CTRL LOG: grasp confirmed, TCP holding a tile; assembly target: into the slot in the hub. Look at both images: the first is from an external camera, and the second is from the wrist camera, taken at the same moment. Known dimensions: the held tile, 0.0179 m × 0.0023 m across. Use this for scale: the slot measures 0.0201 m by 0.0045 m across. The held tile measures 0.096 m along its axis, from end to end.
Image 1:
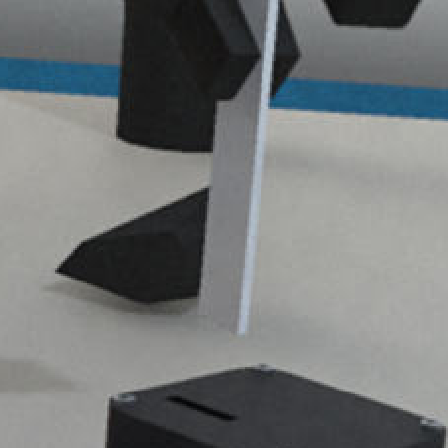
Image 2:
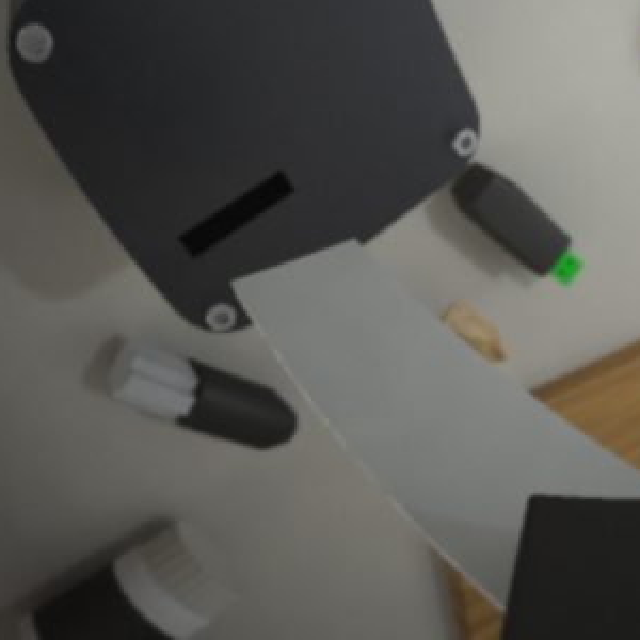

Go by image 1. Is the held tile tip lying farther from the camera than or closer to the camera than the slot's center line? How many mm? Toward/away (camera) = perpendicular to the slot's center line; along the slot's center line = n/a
0 mm
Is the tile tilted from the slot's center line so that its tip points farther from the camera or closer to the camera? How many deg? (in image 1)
0.0°
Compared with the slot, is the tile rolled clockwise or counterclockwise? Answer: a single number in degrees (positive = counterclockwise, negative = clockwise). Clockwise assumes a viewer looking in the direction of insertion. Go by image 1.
-17.7
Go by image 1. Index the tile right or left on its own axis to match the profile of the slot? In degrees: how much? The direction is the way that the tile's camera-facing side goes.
17.7° right
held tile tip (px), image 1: [222, 324]
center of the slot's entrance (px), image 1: [201, 408]
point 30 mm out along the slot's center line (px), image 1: [212, 281]
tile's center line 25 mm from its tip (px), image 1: [232, 217]
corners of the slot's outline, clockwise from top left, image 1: [162, 398], [175, 395], [240, 418], [226, 421]
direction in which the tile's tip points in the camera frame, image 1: [-0.10, 0.96, 0.28]
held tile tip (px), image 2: [295, 266]
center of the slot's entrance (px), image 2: [237, 214]
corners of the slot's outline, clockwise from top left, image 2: [176, 237], [281, 168], [295, 190], [193, 259]
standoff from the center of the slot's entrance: 20 mm
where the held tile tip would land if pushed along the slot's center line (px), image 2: [244, 197]
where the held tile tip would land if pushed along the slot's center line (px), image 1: [214, 410]
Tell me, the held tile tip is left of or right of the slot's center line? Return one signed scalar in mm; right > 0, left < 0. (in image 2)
+3
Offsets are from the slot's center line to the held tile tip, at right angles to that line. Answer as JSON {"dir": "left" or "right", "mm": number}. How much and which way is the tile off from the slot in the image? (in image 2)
{"dir": "right", "mm": 3}
